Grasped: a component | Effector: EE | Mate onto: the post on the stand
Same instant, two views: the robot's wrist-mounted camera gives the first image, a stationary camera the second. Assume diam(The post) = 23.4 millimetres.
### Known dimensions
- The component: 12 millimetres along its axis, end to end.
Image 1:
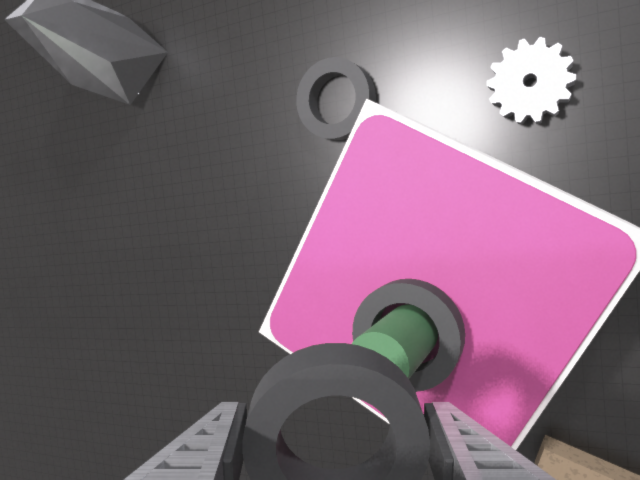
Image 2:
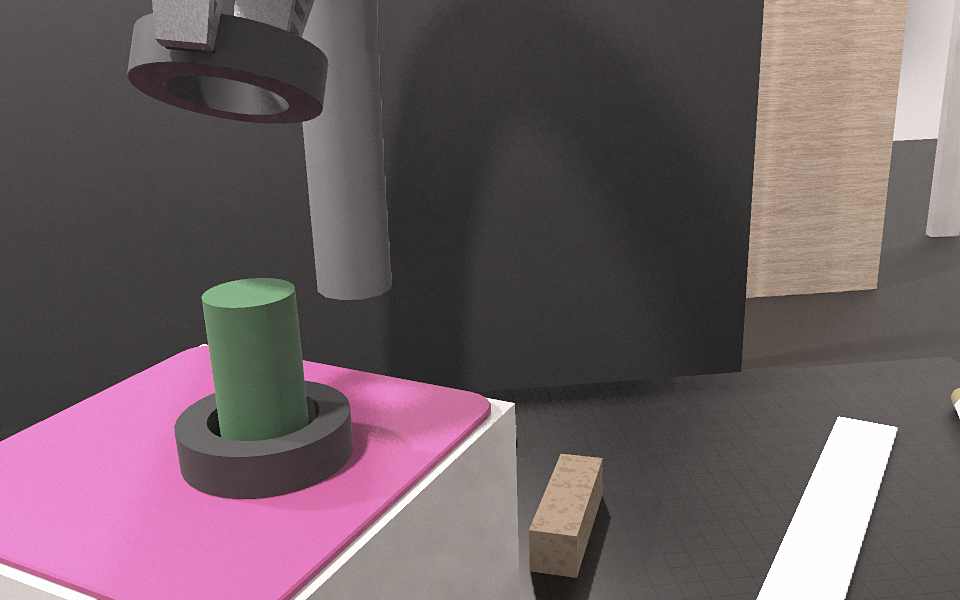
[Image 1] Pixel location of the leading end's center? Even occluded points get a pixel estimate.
(334, 421)
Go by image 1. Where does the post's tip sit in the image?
(377, 364)
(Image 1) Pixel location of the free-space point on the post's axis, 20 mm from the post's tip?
(357, 383)
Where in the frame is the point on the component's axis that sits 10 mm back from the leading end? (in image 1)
(335, 444)
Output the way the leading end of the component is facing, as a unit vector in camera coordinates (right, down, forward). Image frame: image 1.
[0.00, -0.24, 0.97]
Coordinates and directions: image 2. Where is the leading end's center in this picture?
(227, 96)
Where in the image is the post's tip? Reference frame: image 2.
(248, 292)
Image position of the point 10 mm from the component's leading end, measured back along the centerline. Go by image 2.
(232, 56)
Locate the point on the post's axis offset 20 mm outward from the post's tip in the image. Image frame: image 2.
(239, 216)
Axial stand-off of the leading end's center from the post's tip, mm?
49.0 mm
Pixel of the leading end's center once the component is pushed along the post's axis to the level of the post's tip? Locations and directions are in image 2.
(250, 286)
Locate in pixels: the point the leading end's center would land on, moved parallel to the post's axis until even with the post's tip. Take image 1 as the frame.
(389, 364)
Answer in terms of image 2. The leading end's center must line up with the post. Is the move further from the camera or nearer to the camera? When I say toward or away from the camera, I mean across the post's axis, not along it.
nearer
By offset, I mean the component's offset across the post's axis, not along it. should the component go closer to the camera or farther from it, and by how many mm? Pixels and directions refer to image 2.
closer to the camera, 4.5 mm
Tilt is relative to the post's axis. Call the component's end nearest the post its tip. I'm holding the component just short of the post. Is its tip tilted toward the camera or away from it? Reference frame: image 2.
Toward the camera.
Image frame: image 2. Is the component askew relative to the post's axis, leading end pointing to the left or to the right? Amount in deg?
left, 14 deg
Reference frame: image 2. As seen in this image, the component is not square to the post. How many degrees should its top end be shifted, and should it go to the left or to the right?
14 degrees, to the left
